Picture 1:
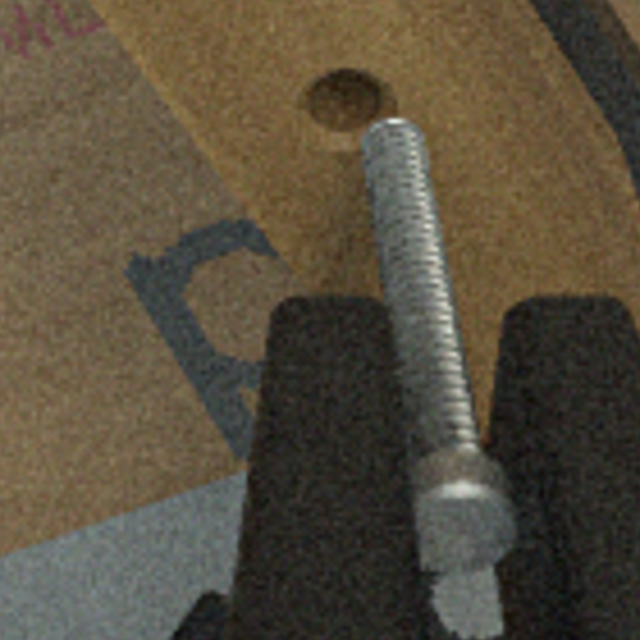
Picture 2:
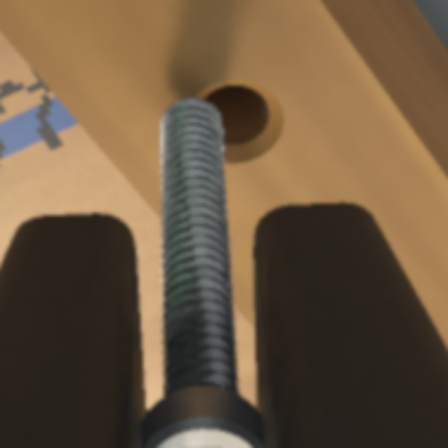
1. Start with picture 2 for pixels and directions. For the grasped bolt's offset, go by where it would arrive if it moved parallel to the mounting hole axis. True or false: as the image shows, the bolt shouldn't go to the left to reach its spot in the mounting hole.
True

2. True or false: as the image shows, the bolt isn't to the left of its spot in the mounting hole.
False

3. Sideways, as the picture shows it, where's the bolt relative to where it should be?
Too far left

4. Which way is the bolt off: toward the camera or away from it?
Toward the camera, 1.3 mm.

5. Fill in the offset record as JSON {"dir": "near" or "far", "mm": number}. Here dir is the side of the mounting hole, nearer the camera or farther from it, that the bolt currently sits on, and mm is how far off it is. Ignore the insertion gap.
{"dir": "near", "mm": 1.3}
